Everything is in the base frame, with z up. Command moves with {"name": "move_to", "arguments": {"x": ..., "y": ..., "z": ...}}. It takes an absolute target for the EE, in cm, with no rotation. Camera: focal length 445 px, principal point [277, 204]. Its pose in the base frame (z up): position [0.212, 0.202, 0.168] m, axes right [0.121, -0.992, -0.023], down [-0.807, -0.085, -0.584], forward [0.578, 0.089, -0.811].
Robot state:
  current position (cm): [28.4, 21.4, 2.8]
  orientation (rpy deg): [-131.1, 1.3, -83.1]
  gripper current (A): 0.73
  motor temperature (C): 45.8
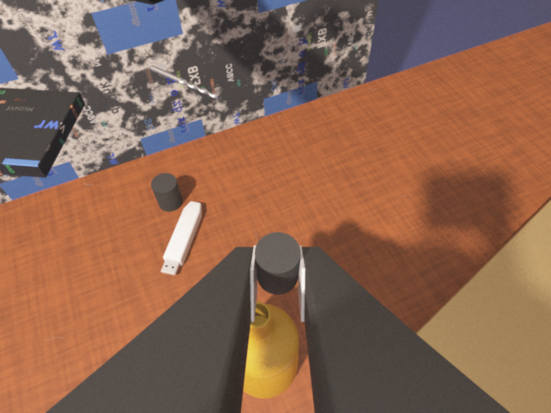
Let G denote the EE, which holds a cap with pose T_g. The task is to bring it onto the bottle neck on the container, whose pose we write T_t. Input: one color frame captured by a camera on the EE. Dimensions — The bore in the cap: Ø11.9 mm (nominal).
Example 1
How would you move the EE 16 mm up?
{"name": "move_to", "arguments": {"x": 28.4, "y": 21.4, "z": 4.4}}

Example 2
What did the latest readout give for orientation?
[-131.1, 1.3, -83.1]
